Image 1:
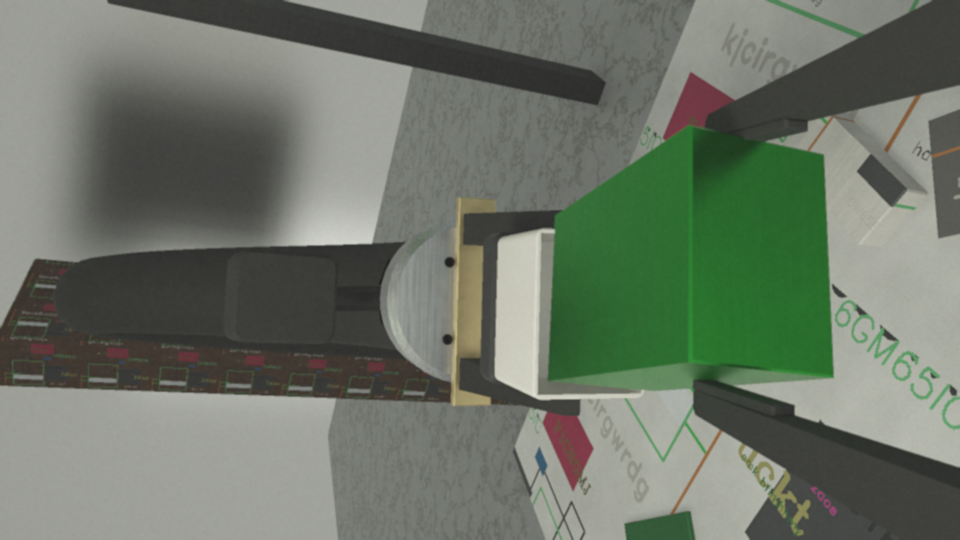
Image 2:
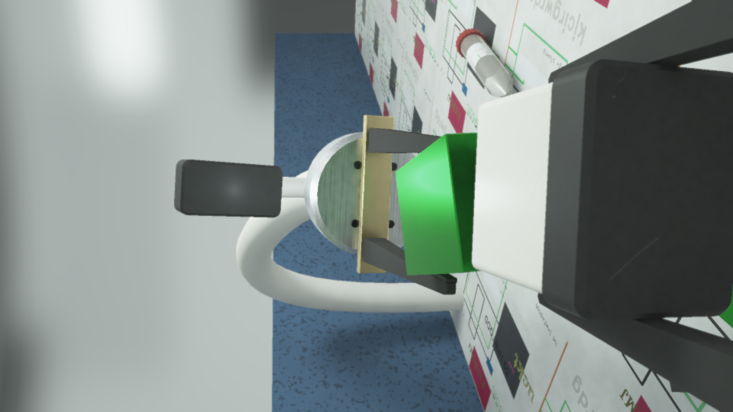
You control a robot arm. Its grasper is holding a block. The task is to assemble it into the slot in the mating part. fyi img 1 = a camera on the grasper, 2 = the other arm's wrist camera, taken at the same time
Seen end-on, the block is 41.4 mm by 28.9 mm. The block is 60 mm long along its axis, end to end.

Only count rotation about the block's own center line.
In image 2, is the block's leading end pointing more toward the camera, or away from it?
Toward
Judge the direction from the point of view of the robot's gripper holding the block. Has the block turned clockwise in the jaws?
Yes
